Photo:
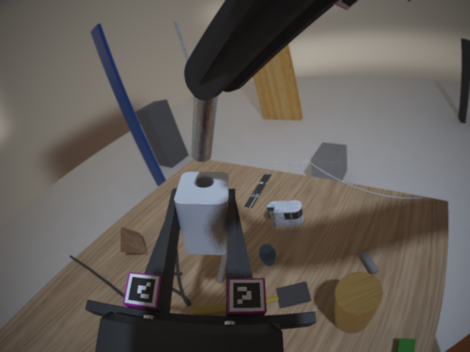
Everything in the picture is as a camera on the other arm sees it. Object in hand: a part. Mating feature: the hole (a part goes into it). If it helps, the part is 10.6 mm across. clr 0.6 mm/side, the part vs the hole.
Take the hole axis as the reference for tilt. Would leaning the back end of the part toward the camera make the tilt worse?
Yes

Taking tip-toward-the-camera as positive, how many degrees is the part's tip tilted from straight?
-10 degrees

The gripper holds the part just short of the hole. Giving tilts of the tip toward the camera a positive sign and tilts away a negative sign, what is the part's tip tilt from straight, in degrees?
-10°

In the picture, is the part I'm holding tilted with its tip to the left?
Yes

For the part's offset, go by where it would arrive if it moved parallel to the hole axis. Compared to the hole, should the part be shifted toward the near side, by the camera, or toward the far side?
Toward the far side, 9.1 mm.
